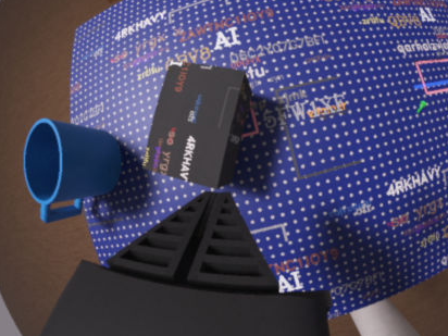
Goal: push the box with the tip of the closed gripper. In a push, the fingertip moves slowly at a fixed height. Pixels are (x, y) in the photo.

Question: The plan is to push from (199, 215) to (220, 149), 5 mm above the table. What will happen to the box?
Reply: It slides, and turns counterclockwise by about 20° (seen from above).
